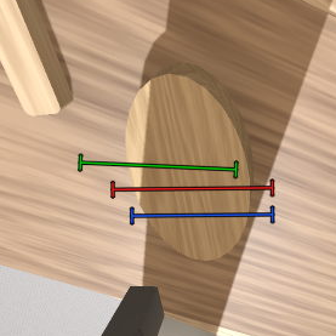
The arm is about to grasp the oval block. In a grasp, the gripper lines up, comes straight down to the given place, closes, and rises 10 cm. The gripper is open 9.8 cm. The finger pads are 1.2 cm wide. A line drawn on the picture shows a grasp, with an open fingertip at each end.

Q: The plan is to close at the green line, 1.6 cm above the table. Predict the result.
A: A finger hits the oval block on the way in.
